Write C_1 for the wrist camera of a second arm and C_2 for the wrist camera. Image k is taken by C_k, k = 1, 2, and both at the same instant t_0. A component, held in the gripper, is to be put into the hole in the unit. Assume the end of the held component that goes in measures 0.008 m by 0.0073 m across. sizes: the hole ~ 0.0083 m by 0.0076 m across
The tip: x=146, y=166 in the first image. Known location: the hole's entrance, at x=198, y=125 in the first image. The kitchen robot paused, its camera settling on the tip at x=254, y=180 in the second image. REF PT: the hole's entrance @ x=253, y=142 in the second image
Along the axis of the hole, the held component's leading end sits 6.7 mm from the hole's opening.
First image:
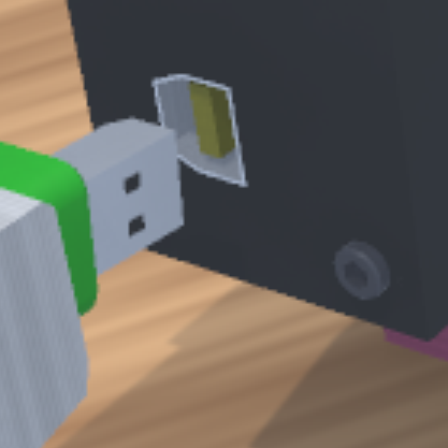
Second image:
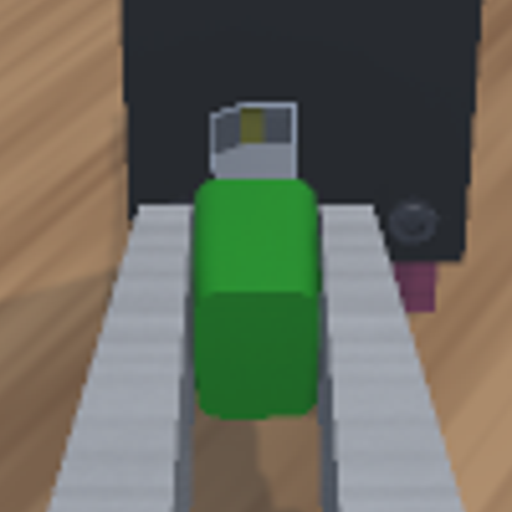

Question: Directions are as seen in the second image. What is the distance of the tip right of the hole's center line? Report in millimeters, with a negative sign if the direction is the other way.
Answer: 0.1
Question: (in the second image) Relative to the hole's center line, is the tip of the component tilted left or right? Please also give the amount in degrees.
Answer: 0 degrees
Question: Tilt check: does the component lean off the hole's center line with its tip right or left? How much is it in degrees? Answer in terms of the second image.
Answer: 0 degrees
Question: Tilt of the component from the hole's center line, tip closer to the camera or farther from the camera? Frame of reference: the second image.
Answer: Farther
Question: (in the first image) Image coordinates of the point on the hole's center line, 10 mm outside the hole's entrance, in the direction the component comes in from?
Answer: x=118, y=186
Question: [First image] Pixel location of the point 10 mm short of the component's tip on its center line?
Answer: x=62, y=214
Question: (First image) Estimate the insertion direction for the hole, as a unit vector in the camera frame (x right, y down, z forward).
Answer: [0.61, -0.60, 0.52]
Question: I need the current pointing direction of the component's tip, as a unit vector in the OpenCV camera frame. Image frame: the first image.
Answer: [0.61, -0.51, 0.61]
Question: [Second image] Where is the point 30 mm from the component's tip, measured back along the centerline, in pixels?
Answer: x=256, y=346
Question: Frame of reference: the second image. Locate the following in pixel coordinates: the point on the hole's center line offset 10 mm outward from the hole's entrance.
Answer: x=252, y=200
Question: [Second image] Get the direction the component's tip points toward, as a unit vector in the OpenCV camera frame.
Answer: [-0.01, -0.47, 0.88]
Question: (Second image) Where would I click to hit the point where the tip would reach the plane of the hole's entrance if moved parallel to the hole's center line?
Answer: x=254, y=142
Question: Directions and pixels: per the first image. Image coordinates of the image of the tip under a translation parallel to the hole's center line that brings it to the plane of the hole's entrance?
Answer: x=199, y=125
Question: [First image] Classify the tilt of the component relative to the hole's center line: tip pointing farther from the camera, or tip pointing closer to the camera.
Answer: Farther
